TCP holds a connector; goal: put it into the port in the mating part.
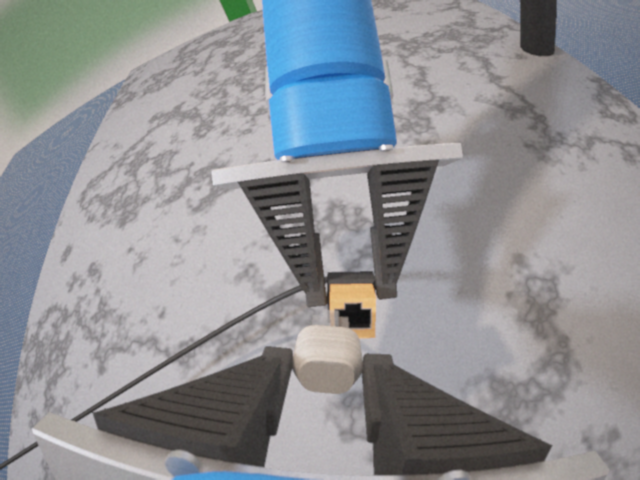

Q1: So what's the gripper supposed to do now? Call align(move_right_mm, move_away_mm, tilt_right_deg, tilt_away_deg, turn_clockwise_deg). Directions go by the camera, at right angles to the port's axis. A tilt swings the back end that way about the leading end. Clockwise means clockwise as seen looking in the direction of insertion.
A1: align(8.0, 0.0, 0, 0, -6)
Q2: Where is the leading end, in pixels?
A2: (329, 325)
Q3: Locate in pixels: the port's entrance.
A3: (353, 319)
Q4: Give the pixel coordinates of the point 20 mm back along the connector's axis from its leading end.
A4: (327, 353)
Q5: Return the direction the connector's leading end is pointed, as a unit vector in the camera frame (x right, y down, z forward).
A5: [0.04, -0.18, 0.98]
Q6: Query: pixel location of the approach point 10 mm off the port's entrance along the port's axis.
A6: (354, 331)
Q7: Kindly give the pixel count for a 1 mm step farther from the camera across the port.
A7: 2.7
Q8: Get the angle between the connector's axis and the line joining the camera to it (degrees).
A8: 24
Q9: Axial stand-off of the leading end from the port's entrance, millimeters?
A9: 4.6 mm
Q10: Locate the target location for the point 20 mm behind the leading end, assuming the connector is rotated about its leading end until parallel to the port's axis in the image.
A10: (327, 353)
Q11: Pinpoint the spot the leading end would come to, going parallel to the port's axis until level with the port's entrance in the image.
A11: (329, 319)
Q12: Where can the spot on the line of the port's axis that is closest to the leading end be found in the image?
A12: (353, 324)
